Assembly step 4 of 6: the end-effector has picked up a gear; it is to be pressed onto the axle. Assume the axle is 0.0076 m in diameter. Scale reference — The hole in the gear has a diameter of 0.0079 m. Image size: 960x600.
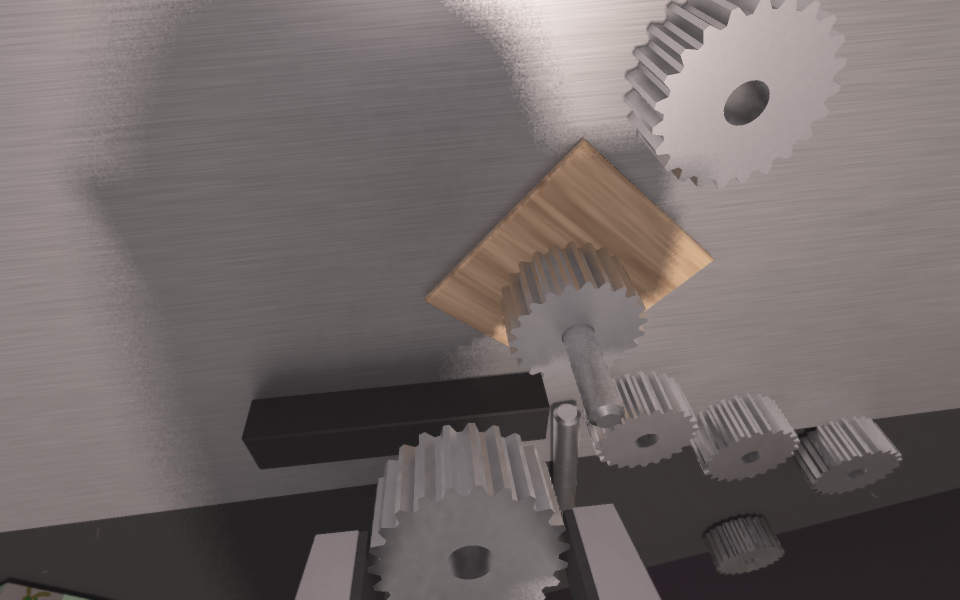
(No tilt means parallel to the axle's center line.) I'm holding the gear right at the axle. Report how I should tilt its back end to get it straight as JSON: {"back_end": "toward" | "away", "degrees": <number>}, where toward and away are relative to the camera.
{"back_end": "away", "degrees": 18}

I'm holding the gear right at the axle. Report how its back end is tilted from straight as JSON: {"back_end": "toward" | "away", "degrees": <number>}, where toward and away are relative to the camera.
{"back_end": "toward", "degrees": 18}

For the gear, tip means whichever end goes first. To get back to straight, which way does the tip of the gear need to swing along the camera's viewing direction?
Toward the camera

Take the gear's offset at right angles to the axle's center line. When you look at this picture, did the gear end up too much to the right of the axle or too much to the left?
left

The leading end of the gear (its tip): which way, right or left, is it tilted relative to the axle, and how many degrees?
Left, 3°
